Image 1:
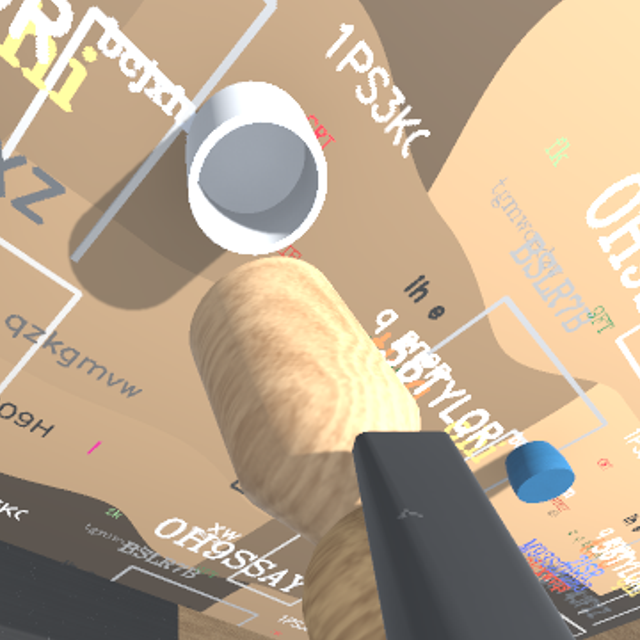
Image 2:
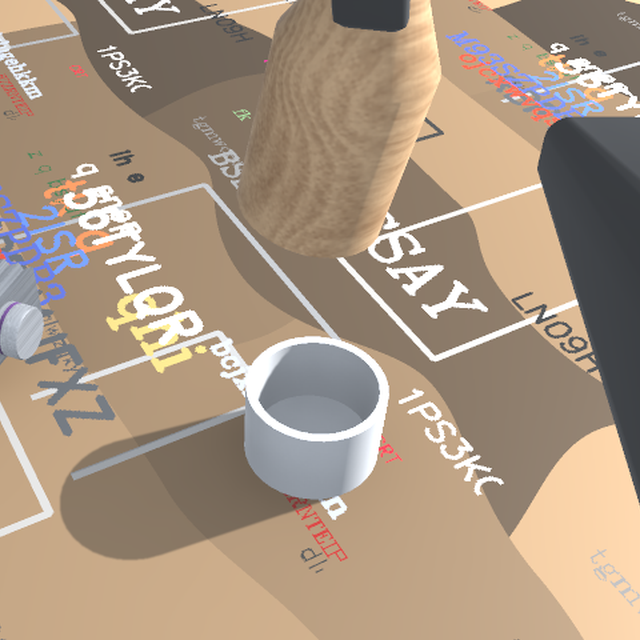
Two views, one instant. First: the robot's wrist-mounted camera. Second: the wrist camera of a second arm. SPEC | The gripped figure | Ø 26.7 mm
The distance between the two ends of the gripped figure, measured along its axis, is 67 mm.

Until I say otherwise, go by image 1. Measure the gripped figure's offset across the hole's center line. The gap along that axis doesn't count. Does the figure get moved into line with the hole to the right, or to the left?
right
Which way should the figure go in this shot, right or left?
It should go right.
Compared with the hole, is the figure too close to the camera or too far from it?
Too far
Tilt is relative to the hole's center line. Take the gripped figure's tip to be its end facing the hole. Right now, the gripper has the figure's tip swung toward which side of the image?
Left
